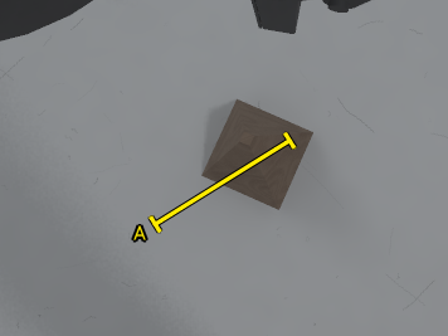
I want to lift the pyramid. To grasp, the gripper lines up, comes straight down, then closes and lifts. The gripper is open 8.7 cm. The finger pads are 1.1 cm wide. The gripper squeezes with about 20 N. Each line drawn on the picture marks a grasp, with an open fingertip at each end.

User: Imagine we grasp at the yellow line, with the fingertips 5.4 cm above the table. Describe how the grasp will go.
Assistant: A finger catches its edge, and pushes it aside.
